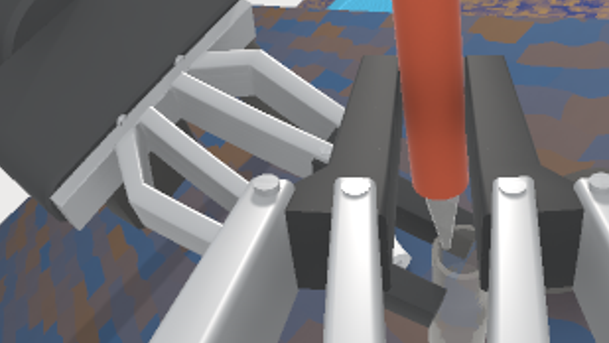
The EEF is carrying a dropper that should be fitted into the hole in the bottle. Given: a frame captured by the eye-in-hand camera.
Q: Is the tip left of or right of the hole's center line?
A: Left
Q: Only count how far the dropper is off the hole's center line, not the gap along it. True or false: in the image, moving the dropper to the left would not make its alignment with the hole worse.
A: False
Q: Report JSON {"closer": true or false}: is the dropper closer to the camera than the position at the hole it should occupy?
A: {"closer": true}
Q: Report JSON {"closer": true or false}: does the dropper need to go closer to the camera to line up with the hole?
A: {"closer": false}
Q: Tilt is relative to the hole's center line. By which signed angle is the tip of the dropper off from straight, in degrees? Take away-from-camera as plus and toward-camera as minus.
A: -15°
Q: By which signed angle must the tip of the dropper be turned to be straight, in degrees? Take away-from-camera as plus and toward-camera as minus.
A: +15°
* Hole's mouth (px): (463, 251)
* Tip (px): (446, 246)
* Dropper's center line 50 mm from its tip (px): (435, 119)
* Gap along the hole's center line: 7 mm
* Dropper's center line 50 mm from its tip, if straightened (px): (448, 158)
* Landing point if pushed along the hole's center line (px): (446, 256)
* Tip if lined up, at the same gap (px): (464, 241)
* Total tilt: 16°
